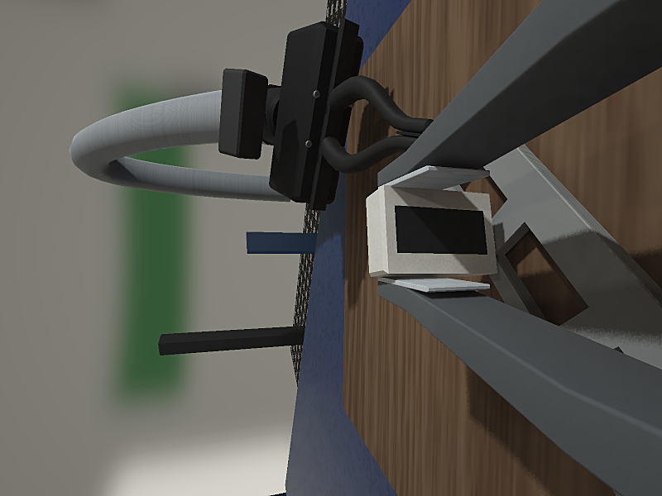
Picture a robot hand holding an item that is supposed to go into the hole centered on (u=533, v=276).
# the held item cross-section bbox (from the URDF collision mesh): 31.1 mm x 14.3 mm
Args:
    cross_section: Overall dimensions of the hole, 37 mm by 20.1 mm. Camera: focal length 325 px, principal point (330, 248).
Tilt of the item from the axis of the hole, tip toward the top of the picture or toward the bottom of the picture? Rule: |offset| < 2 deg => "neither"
neither

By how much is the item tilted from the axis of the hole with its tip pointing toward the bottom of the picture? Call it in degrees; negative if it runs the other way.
0.7

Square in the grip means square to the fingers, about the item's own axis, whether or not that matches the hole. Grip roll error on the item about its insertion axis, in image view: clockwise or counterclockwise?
counterclockwise

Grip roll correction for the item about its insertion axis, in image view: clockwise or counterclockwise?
clockwise

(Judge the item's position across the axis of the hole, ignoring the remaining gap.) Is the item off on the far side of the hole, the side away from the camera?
Yes

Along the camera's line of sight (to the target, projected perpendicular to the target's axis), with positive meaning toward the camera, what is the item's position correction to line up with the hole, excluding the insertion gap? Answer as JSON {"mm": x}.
{"mm": 15.0}

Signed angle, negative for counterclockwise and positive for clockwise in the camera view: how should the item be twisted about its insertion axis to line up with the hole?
-31.0°

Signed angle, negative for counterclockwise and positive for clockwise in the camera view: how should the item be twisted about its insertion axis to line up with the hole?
-31.0°

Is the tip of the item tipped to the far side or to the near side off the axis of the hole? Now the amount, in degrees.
Far side, 0.8 deg

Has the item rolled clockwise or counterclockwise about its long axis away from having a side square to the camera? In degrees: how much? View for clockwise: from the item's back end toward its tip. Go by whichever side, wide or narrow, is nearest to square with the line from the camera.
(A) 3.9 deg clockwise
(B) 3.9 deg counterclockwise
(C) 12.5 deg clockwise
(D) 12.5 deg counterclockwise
D

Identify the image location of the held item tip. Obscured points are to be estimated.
(482, 236)

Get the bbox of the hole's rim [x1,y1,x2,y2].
[493, 221, 589, 336]

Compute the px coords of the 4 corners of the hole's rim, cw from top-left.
(524, 221), (589, 307), (543, 336), (493, 254)

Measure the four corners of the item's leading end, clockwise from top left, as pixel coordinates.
(469, 206), (489, 198), (497, 270), (475, 272)

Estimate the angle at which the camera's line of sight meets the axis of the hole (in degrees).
42.0 deg

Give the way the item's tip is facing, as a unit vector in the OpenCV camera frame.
[0.96, 0.02, 0.29]

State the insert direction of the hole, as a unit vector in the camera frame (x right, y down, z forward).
[0.96, 0.01, 0.28]

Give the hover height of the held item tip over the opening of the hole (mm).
9.5 mm

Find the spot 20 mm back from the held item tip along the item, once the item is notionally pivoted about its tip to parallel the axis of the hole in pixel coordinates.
(439, 235)

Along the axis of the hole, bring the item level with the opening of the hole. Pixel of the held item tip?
(501, 236)
